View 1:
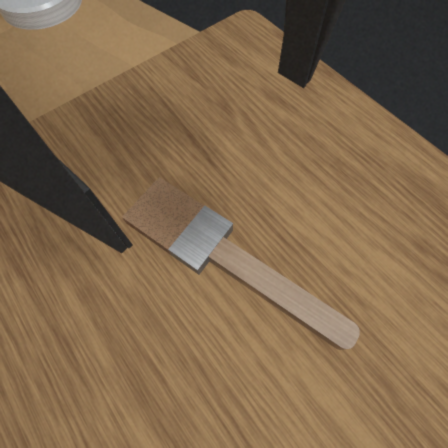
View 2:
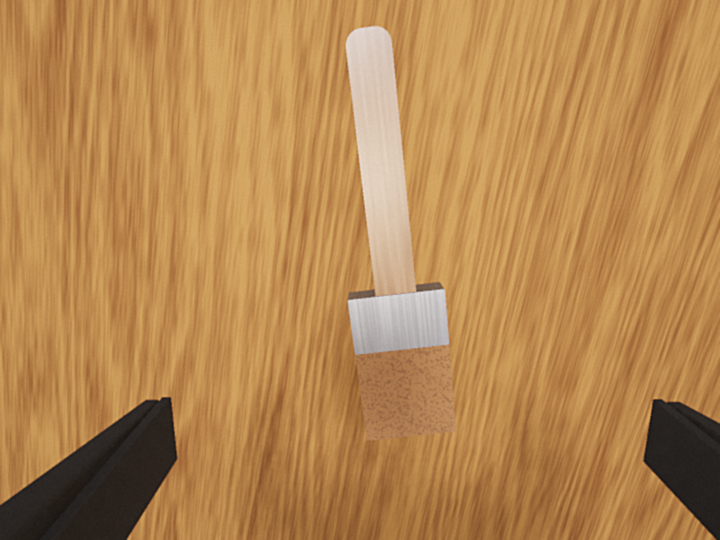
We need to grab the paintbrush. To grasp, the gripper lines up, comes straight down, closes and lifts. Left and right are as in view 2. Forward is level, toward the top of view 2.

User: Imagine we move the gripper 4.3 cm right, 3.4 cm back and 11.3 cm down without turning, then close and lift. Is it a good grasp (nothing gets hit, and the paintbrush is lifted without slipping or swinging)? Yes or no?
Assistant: No

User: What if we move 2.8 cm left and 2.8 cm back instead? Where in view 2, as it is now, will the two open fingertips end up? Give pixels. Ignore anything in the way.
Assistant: [65, 535] and [506, 538]

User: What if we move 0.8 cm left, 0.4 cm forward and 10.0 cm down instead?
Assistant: [250, 287] and [488, 288]

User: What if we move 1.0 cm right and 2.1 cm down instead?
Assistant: [246, 381] and [636, 383]

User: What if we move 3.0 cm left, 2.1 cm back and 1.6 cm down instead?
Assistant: [92, 464] and [481, 466]

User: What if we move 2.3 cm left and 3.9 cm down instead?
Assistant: [148, 354] and [489, 355]

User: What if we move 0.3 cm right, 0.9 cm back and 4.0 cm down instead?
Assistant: [239, 381] and [571, 382]
